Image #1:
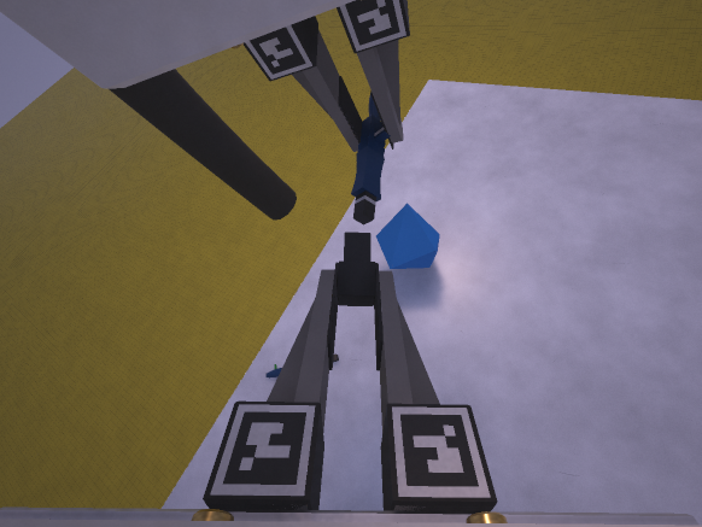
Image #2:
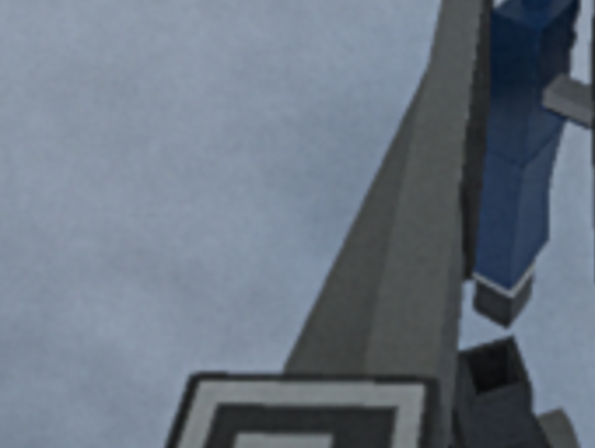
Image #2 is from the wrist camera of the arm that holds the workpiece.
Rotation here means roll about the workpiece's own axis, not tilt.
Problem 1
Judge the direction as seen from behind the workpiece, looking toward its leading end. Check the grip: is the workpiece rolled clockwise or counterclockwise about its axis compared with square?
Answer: Clockwise
